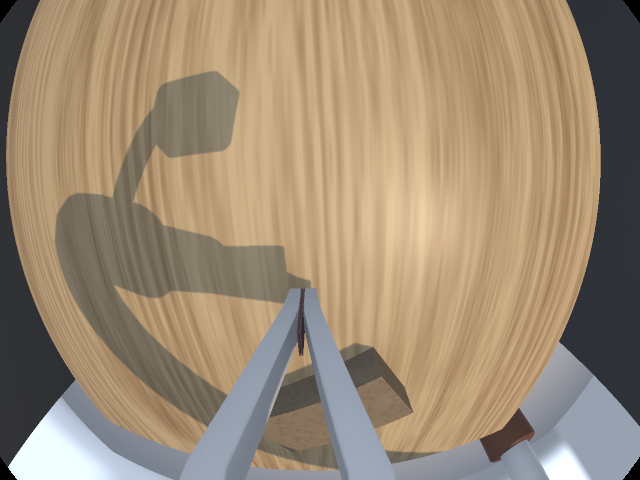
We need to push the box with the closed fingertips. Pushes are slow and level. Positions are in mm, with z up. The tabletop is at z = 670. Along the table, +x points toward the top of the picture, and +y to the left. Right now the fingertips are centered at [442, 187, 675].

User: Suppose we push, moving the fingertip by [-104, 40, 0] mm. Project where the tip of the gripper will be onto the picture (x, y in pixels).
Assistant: [255, 413]

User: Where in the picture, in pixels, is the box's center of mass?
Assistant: [327, 410]

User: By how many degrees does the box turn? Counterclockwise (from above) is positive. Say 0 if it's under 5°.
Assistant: 20
